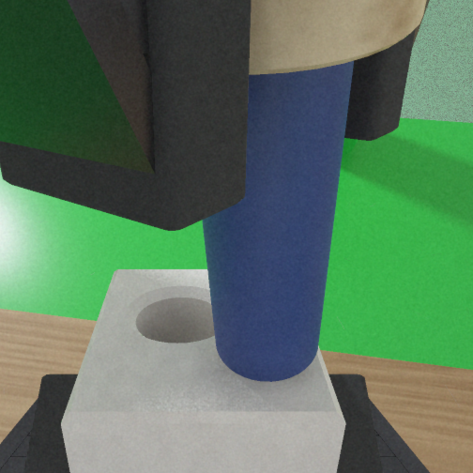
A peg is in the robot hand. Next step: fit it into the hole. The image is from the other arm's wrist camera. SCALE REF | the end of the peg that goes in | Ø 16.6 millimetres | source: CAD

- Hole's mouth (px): [179, 311]
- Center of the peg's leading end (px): [266, 339]
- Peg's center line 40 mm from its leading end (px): [267, 96]
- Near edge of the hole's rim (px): [175, 337]
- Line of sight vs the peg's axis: 39.3°
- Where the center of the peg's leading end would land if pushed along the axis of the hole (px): [265, 352]
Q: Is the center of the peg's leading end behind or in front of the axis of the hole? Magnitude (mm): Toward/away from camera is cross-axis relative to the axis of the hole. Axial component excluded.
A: In front, 12.1 mm
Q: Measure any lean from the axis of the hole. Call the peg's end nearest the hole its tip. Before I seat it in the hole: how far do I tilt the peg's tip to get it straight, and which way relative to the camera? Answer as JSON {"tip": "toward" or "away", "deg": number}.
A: {"tip": "toward", "deg": 15.8}
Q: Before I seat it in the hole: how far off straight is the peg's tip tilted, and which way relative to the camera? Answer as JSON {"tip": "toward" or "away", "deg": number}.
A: {"tip": "away", "deg": 15.8}
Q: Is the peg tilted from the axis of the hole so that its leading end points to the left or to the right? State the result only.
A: Right
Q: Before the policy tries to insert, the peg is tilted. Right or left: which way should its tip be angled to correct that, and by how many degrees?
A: Left, 4.4 degrees
